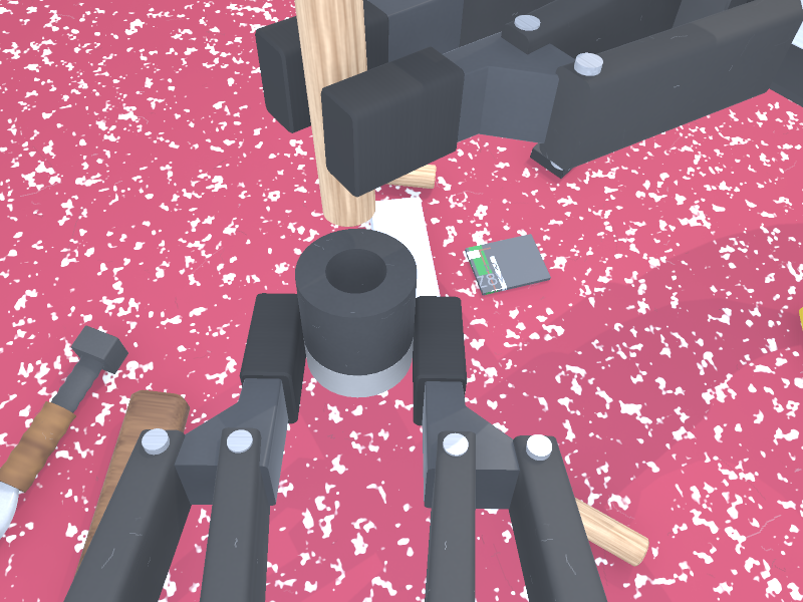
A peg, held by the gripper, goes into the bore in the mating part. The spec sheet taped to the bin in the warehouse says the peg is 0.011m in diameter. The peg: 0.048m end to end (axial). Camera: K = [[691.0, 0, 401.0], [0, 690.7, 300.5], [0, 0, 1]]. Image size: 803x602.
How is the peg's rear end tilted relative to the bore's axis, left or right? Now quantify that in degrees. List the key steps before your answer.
Tip at [349, 211]
30 mm back along its center line: [336, 79]
If it were straight, that would be at [343, 82]
The difference has a component of 6.5 px left
At about 5.72 px/mm, that's 6.5 / 5.72 = 1.1 mm
Its rear end leans asin(1.1 / 30) = 2° that way, so its tip points right
=> Left, 2 degrees
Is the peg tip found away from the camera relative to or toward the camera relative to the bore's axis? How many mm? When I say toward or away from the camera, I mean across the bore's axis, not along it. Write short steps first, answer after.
Tip at [349, 211], bore at [356, 270]
Gap along the axis ≈ 5.7 mm
Pushed straight in, it lands at [350, 231]
Its miss has a component of 39.3 px away from the camera
Scale that way ≈ 3.41 px/mm
Offset = 39.3 / 3.41 = 11.5 mm
=> Away, 11.5 mm
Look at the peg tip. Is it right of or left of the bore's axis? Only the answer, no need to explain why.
Left
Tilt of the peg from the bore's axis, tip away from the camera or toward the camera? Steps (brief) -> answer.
If it were straight, the peg would be seen about 48° from end-on
It's seen about 51° from end-on
Its rear end leans 51 - 48 = 3° away from the camera, so its tip points toward the camera
=> Toward
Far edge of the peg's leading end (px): [349, 196]
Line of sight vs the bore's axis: 43 degrees
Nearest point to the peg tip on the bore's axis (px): [355, 250]
